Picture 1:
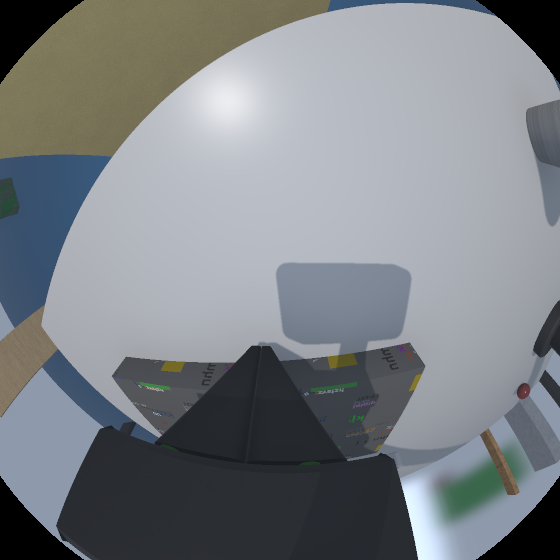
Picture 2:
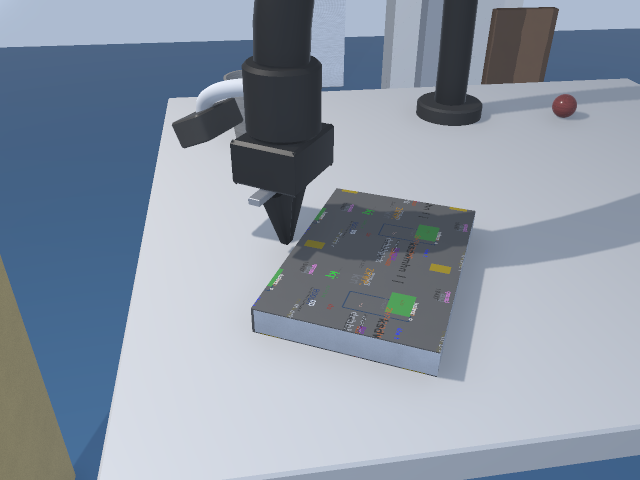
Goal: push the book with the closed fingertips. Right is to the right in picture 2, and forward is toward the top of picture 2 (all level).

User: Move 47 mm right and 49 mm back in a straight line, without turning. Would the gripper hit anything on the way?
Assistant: Yes
